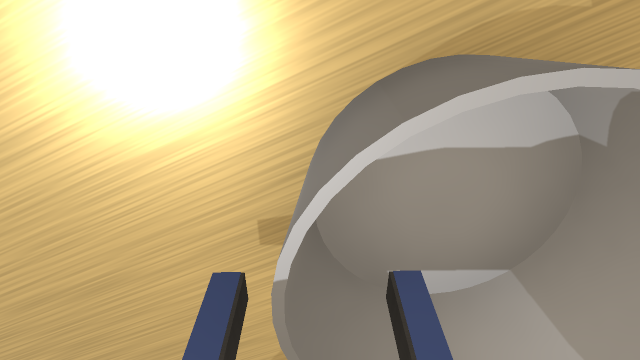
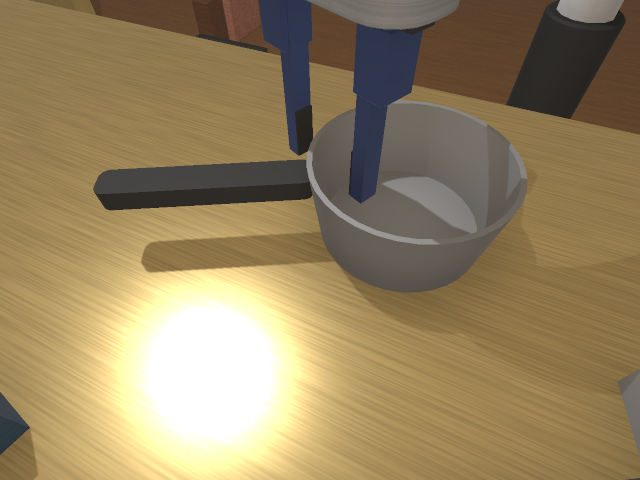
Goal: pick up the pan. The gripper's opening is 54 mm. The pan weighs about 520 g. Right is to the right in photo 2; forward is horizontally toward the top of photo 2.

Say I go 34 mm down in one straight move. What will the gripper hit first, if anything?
The pan
